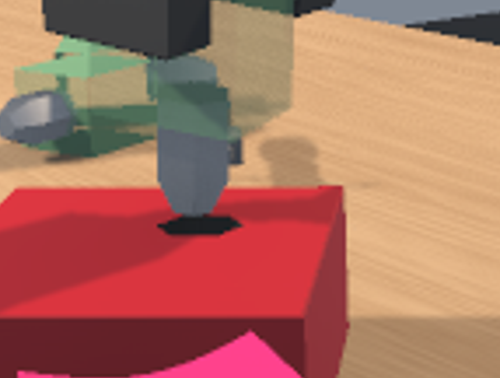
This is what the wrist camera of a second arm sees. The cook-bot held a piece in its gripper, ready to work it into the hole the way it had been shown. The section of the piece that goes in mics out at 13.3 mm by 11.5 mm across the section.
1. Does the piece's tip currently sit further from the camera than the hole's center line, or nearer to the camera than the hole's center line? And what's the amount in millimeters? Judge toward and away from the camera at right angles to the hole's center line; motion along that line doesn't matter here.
Further, 8.5 mm
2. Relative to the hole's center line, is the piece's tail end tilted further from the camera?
No
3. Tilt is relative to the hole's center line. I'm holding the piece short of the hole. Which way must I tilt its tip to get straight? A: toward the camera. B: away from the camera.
A
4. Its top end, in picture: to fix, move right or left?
left
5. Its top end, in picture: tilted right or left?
right
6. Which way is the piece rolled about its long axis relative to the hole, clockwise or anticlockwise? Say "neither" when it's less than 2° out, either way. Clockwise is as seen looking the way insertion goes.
Clockwise
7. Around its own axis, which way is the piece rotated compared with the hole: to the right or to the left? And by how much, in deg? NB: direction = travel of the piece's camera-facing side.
Left, 19°
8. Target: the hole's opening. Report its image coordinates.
x=200, y=225
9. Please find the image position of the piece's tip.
x=192, y=208
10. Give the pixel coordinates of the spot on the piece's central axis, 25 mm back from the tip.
x=193, y=62
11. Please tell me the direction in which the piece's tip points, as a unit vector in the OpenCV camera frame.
[-0.07, 0.90, 0.43]
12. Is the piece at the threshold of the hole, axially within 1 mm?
Yes
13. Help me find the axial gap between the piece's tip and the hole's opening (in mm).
0.5 mm
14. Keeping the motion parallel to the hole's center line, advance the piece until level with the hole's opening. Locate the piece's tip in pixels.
x=192, y=211
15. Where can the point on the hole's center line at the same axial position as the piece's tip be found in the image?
x=200, y=222
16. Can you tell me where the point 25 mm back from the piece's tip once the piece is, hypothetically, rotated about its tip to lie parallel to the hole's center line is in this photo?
x=181, y=58
